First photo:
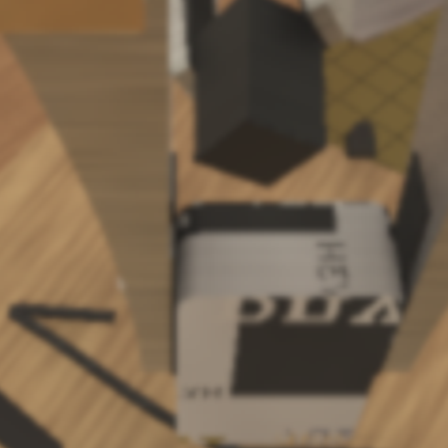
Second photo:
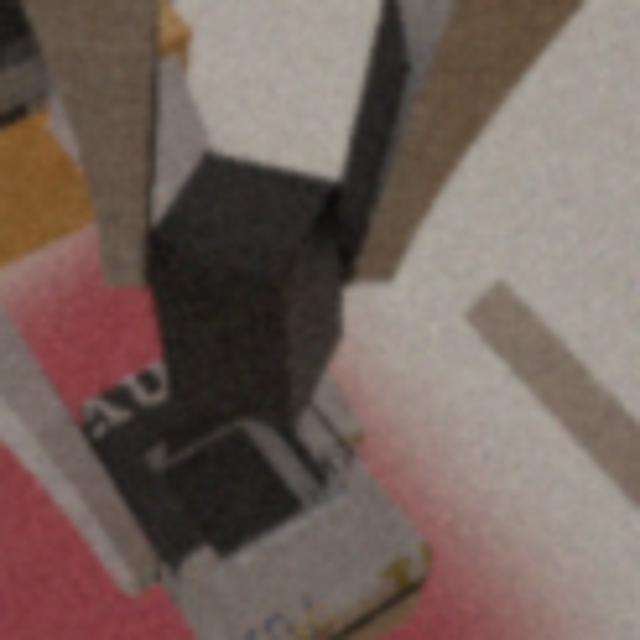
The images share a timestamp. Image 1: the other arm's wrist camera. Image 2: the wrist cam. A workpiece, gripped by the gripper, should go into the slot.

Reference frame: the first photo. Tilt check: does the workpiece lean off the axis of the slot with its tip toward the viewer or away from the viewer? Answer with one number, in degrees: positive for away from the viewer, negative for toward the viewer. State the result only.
10

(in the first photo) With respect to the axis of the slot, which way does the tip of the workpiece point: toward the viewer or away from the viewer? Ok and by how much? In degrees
Away, 10 degrees

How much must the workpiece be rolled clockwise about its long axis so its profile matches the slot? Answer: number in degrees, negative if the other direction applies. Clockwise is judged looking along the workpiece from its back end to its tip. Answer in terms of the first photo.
32

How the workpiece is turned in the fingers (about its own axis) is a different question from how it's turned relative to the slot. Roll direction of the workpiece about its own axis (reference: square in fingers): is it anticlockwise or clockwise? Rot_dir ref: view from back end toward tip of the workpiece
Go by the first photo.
Clockwise
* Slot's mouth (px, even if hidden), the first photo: (271, 283)
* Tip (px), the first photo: (259, 157)
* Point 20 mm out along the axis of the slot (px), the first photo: (265, 185)
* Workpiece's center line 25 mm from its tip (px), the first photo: (257, 36)
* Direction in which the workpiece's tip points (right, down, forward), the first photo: [-0.02, 0.94, -0.33]
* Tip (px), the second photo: (257, 366)
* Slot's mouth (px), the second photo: (243, 470)
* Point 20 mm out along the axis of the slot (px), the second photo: (251, 397)
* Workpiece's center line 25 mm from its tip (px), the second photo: (243, 223)
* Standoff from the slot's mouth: 25.9 mm
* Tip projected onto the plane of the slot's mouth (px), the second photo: (246, 463)
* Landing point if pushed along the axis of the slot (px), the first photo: (266, 281)
